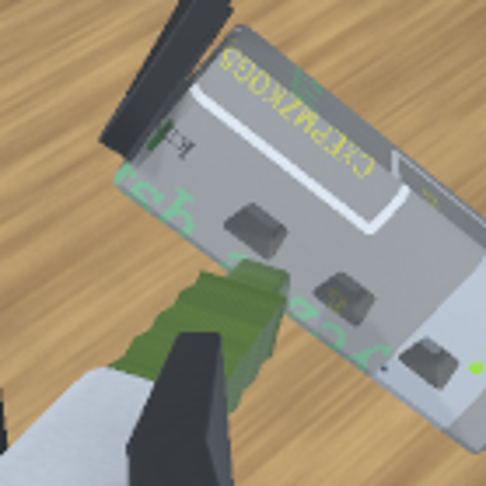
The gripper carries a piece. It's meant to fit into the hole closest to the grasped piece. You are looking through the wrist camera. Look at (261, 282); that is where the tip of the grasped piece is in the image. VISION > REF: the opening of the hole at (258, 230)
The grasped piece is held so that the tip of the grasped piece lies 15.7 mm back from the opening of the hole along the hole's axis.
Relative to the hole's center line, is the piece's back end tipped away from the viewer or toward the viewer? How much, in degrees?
5 degrees toward
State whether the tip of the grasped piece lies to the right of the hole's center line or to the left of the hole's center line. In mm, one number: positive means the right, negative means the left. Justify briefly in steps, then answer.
Leading end at (261, 282), hole at (258, 230)
Gap along the axis ≈ 15.7 mm
Pushed straight in, it lands at (271, 233)
Its miss has a component of 13.5 px to the right
Scale that way ≈ 6.88 px/mm
Offset = 13.5 / 6.88 = 2.0 mm
So: 2.0
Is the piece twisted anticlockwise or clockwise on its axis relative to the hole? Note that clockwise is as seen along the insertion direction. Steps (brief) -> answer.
Across its leading end, its midline runs from (231, 273) to (291, 292)
Matched to the hole, that would run from (237, 261) to (285, 304)
So it's rolled about 27° anticlockwise
So: Anticlockwise
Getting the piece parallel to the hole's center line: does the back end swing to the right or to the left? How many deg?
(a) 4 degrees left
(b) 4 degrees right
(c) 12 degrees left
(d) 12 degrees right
d
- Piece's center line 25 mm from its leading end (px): (198, 359)
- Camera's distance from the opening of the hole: 17.1 cm
